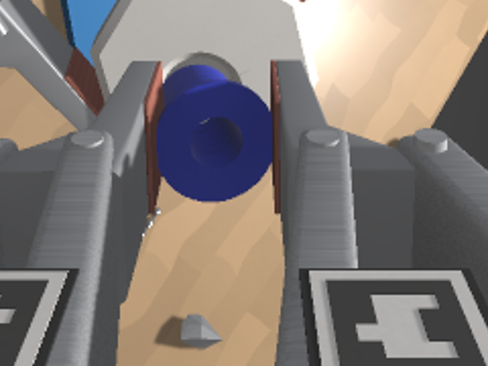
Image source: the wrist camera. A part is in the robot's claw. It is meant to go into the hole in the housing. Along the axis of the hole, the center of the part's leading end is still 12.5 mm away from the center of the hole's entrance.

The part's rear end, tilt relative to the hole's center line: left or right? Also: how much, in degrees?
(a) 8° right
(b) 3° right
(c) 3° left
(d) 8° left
a
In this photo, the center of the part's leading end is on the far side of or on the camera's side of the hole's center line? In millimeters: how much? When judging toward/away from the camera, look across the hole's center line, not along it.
3.1 mm to the camera's side
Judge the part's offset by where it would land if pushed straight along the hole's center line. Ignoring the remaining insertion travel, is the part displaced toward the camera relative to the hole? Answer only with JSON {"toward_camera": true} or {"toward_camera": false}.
{"toward_camera": true}
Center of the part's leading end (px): x=195, y=102
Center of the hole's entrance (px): x=198, y=95
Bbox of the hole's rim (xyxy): [161, 59, 235, 130]
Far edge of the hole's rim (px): x=201, y=130
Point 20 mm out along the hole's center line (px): x=201, y=130
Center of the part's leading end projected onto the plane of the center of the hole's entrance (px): x=194, y=83
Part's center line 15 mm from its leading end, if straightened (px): x=197, y=131
